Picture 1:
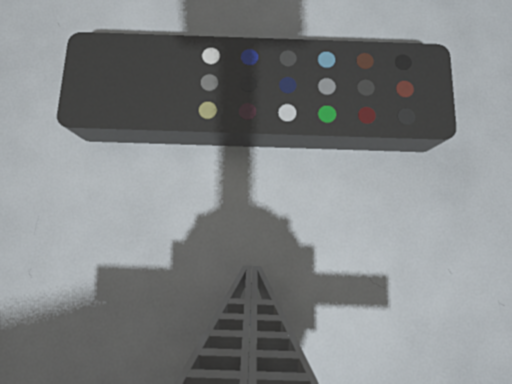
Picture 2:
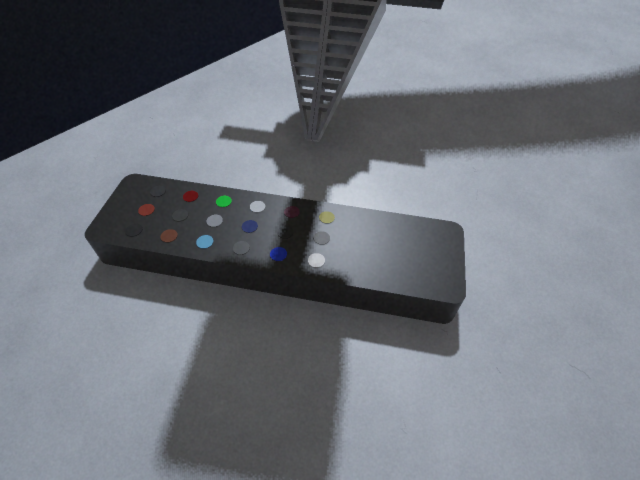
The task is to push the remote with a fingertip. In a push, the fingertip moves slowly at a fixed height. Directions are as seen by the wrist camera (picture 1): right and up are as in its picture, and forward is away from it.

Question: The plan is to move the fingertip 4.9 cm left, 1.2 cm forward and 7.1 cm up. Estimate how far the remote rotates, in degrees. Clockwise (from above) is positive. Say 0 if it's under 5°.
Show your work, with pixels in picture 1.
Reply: The push goes from (251, 273) to (139, 101).
In picture 1, it goes mostly up.
The center of mass is at (258, 94).
The push's line passes left of the center of mass.
Pushing up, left of the center of mass, turns it clockwise.
Answer: 12

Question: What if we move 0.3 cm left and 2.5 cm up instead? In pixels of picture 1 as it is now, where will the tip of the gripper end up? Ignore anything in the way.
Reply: (245, 210)
